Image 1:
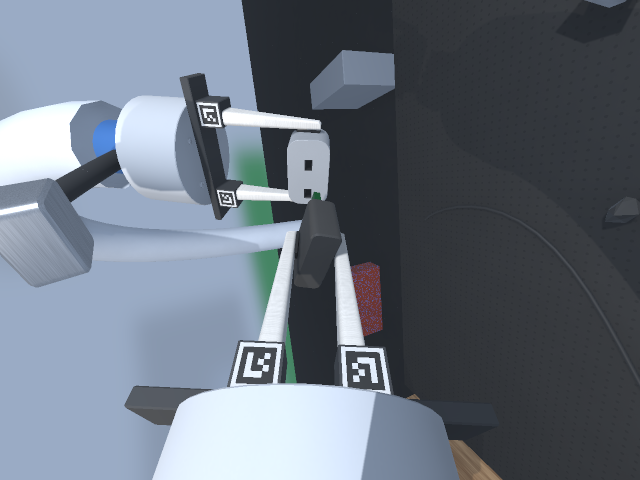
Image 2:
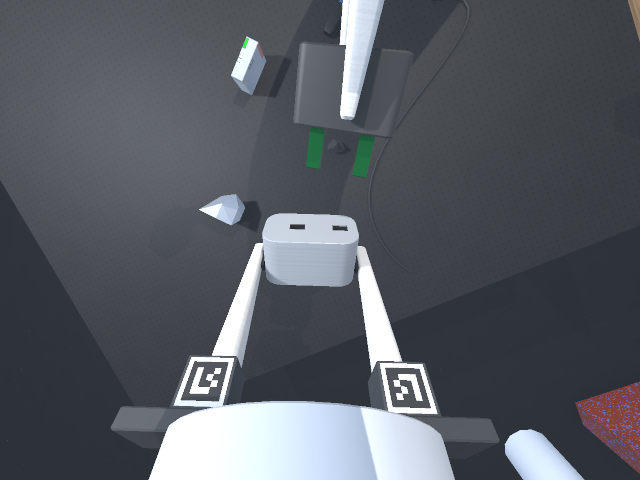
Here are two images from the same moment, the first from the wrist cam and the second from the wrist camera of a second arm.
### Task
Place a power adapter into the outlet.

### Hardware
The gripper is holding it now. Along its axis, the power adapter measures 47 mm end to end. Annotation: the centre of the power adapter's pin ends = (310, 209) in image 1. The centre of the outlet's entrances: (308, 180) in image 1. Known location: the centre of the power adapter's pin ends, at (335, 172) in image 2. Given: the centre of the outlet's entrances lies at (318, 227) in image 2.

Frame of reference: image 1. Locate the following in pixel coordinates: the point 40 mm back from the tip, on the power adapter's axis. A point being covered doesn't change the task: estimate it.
(315, 255)
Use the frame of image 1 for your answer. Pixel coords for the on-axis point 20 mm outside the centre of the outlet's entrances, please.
(306, 193)
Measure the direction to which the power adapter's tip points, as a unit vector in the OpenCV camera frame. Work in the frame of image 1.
[-0.06, -0.70, 0.71]
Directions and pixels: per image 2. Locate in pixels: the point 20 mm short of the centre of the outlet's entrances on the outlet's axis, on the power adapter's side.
(320, 190)
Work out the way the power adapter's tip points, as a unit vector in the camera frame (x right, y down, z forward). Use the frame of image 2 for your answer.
[-0.12, 0.88, 0.46]
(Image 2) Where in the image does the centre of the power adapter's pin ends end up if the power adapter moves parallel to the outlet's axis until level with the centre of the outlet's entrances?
(331, 224)
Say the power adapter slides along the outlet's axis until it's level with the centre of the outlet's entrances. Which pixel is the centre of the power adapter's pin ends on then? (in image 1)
(312, 188)
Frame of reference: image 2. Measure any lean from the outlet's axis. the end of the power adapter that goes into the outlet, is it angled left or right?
left
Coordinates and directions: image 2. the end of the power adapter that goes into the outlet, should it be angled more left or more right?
right
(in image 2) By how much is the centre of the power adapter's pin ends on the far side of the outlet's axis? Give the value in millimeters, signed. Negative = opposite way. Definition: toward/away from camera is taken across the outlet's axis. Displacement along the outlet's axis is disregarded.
4
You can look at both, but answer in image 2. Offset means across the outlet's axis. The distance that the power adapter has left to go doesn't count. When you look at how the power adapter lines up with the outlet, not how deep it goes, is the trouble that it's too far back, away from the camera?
Yes
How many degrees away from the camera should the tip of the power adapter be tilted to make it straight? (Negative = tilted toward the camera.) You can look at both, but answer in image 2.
6°
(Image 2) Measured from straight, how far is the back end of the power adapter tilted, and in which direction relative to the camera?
6°, away from the camera
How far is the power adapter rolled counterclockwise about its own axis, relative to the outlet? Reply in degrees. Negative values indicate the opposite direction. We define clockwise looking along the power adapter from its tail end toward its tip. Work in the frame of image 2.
-14
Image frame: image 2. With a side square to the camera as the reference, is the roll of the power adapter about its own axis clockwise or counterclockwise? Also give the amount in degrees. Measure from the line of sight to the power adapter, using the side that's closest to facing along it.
Clockwise, 7°
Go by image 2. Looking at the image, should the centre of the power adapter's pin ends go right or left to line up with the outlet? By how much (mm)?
Left, 7 mm
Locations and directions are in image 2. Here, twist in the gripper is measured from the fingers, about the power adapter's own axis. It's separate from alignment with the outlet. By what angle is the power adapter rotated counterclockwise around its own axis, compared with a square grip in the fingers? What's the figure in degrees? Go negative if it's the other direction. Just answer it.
-15
